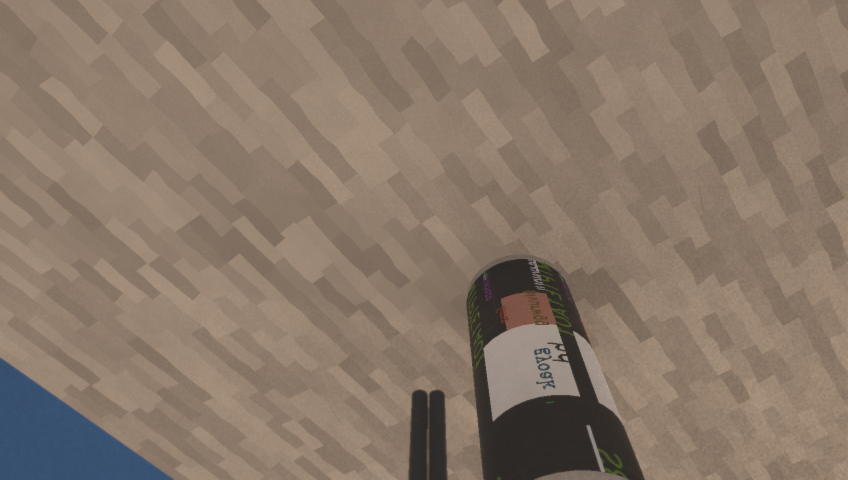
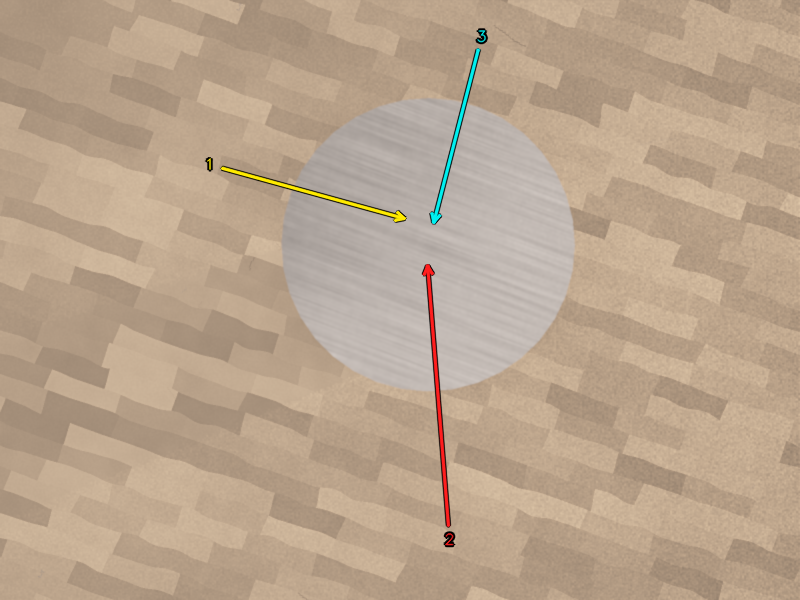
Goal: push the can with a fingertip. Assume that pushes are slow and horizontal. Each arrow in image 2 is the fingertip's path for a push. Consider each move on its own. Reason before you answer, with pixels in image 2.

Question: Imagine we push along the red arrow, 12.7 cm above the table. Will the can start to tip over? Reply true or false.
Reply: Center of mass: (417, 266)
Path: (448, 525) to (427, 266)
The push is 12.7 cm up, and the edge of the base is 2.6 cm past the center of mass.
Tipping takes table friction over about 0.2, and most tables have more.
Answer: true

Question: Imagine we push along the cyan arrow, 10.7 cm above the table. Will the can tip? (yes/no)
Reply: Center of mass: (417, 266)
Path: (478, 49) to (433, 222)
The push is 10.7 cm up, and the edge of the base is 2.6 cm past the center of mass.
Tipping takes table friction over about 0.2, and most tables have more.
Answer: yes
